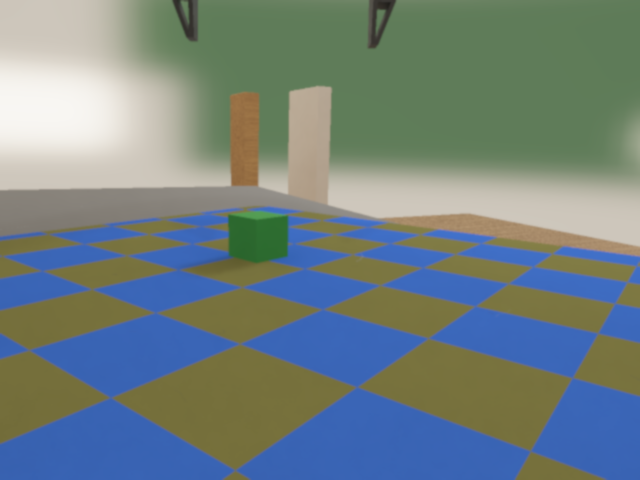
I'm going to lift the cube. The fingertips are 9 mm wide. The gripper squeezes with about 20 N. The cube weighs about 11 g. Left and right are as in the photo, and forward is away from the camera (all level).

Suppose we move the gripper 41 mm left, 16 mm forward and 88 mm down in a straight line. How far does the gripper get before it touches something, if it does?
All the way
